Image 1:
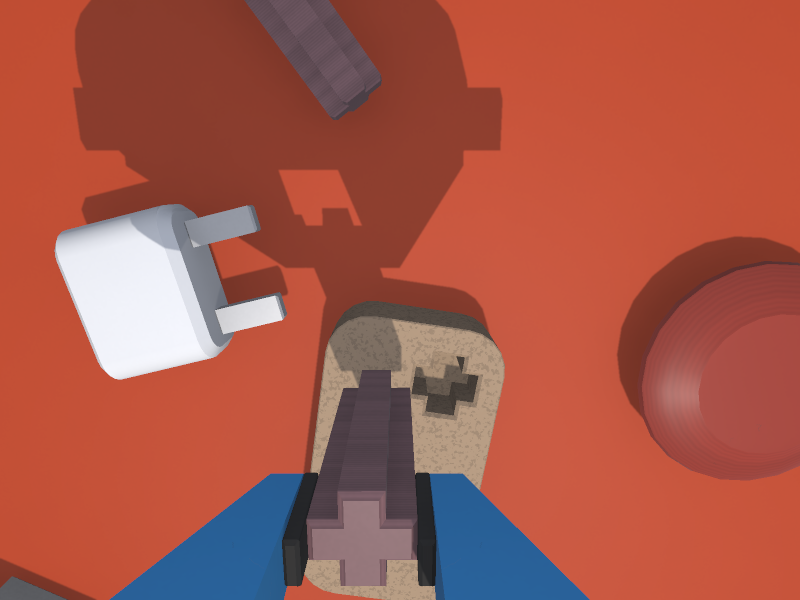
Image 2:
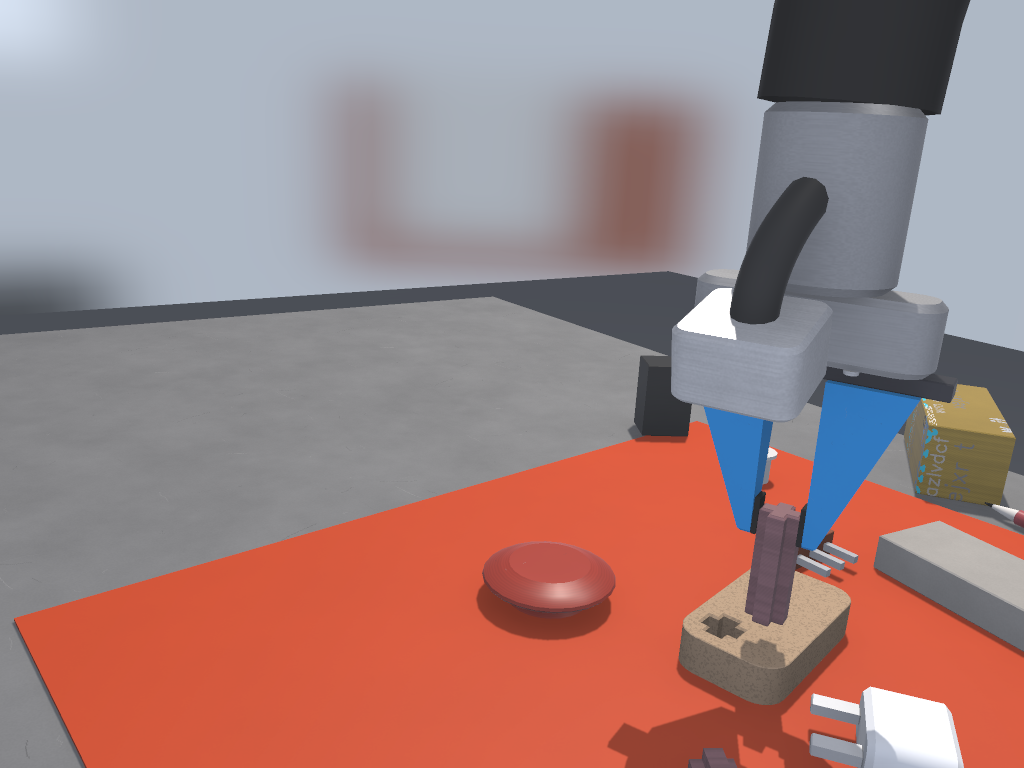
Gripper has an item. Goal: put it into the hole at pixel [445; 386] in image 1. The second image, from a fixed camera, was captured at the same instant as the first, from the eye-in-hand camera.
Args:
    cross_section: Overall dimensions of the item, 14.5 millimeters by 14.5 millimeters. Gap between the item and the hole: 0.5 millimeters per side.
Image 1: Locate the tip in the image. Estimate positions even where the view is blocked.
[377, 399]
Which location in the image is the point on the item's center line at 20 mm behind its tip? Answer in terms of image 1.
[372, 446]
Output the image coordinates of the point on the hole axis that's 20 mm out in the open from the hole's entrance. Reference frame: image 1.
[454, 425]
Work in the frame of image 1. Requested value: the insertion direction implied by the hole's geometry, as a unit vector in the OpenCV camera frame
[0.00, -0.23, 0.97]
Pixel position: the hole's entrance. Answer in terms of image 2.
[722, 625]
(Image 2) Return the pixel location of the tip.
[765, 616]
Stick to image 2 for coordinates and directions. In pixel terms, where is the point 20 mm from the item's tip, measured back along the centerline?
[772, 569]
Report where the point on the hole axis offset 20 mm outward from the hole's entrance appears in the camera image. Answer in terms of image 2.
[729, 580]
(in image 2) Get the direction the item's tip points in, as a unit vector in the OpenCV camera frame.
[-0.05, 0.95, 0.29]
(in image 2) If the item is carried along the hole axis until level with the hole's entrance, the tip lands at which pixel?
[761, 642]
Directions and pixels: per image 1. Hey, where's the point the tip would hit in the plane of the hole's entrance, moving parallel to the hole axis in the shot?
[379, 379]
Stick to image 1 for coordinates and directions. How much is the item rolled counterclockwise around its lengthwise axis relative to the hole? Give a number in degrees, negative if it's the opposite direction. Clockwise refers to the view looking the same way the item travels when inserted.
9
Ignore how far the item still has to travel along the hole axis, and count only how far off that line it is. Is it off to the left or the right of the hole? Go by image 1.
left
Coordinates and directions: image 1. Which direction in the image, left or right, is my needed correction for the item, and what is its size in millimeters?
Right, 15.9 mm
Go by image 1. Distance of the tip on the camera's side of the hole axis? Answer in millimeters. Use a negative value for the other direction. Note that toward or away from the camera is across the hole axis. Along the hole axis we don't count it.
2.7
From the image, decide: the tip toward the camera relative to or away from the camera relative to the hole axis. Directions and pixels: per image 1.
toward
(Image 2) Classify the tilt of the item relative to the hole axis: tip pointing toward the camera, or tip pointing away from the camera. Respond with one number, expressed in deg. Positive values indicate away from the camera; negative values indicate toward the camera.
0
